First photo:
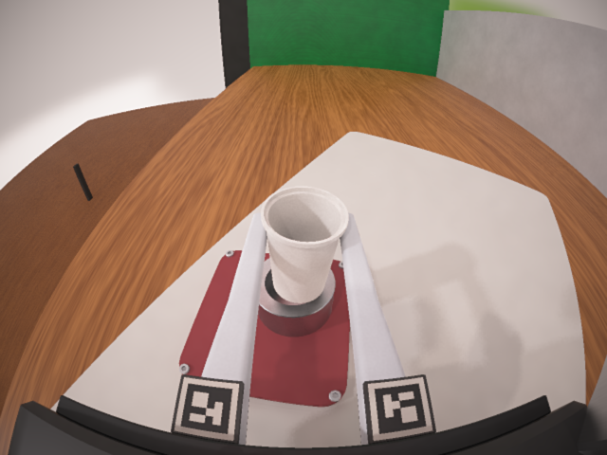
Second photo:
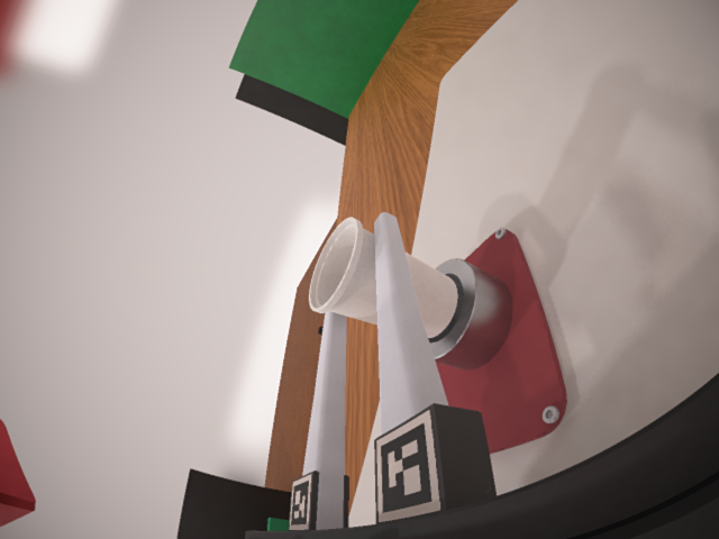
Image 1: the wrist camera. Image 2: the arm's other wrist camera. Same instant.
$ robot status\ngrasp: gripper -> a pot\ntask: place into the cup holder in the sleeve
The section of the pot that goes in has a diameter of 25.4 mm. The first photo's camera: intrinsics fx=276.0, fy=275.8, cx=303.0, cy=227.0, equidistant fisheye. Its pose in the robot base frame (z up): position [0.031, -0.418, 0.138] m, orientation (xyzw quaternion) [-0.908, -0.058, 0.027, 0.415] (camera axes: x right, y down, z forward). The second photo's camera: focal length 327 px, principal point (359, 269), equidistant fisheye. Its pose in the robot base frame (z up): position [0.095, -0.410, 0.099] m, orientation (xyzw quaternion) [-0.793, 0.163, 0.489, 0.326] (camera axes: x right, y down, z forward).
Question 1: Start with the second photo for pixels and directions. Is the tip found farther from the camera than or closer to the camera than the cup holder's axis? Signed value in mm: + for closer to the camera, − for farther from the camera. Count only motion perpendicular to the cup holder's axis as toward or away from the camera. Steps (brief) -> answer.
The second photo: tip at (434, 306), cup holder at (439, 307)
The first photo: tip at (299, 281), cup holder at (293, 281)
Let g be the gap along the axis, d the offset away from the second photo's camera, and s the offset downward in the second photo
s ≈ 0.4 mm
In the second photo it looks 2.0 mm out along the axis: 0.83 g + 0.55 d = 2.0
In the first photo it looks 2.8 mm across the axis (right is positive): -0.58 d - 0.82 s = 2.8
Solving: g = 6.0 mm, d = -5.4 mm
So: 5.4
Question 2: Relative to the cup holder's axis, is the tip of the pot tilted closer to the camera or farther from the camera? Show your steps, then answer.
Tip at (434, 306)
30 mm back along its center line: (369, 279)
If it were straight, that would be at (366, 279)
The difference has a component of 2.4 px closer to the camera
At about 0.99 px/mm, that's 2.4 / 0.99 = 2.4 mm
Its rear end leans asin(2.4 / 30) = 5° that way, so its tip points farther from the camera
So: Farther
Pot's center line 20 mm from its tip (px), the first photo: (301, 254)
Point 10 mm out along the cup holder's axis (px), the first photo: (292, 268)
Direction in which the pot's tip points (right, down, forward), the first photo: [-0.06, 0.72, 0.69]
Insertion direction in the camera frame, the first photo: [0.00, 0.76, 0.65]
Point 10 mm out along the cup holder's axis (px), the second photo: (419, 299)
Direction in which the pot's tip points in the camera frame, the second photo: [0.85, 0.36, 0.38]
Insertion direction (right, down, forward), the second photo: [0.88, 0.36, 0.31]
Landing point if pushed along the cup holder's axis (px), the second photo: (445, 311)
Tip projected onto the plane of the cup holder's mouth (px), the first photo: (299, 288)
